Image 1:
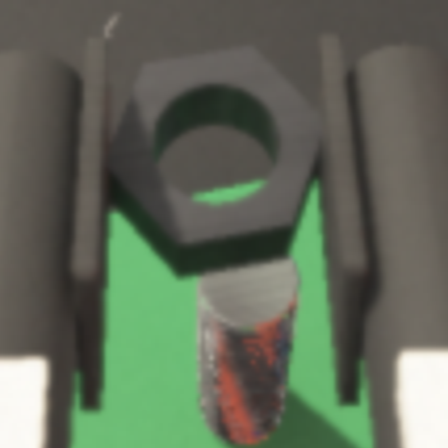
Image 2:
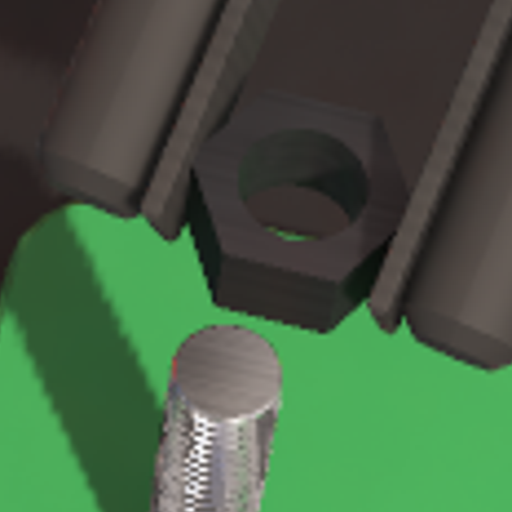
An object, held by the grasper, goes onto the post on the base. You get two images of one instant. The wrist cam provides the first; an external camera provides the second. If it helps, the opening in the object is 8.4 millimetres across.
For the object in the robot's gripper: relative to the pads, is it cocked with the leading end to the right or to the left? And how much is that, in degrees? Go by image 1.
0.0°
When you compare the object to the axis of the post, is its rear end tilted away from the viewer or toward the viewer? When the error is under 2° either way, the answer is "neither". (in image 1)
neither
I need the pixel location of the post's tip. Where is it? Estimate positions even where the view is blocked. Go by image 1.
[249, 279]
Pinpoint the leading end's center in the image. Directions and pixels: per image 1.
[215, 182]
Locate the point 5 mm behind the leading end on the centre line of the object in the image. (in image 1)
[215, 153]
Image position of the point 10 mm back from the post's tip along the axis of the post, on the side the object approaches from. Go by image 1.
[252, 230]
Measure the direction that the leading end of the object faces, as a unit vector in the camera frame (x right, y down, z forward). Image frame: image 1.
[-0.03, 0.53, 0.84]
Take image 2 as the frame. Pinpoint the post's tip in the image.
[227, 371]
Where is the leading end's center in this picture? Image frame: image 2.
[292, 240]
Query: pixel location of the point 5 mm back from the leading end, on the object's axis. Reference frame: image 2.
[300, 199]
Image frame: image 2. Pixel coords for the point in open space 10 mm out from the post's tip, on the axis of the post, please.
[241, 295]
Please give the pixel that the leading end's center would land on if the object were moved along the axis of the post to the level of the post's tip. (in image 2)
[264, 387]
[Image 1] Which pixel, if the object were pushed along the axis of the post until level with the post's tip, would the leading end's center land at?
[213, 279]
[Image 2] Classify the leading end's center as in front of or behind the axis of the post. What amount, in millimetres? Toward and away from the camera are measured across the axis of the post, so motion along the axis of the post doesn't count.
in front, 0.7 mm
